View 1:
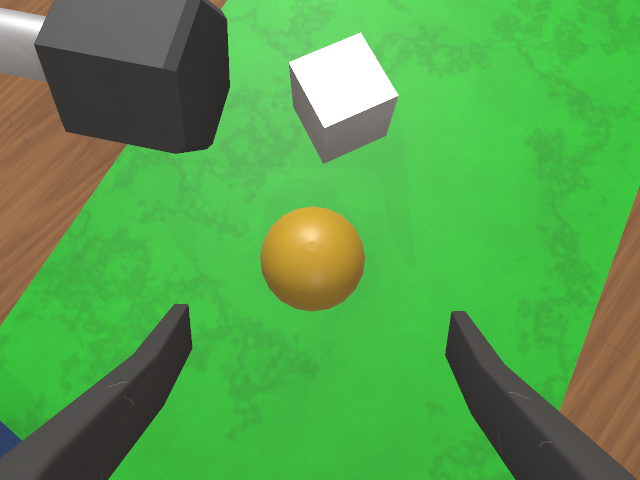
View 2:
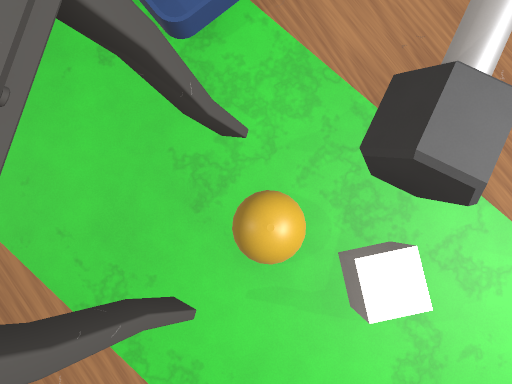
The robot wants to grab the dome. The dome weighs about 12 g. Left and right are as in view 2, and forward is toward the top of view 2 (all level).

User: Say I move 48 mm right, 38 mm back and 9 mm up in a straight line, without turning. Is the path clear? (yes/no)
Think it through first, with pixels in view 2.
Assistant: Path of the gripper's tip: (209, 217) to (312, 303)
Height above the table: 31 mm to 40 mm
Nothing is in the way.
Answer: yes
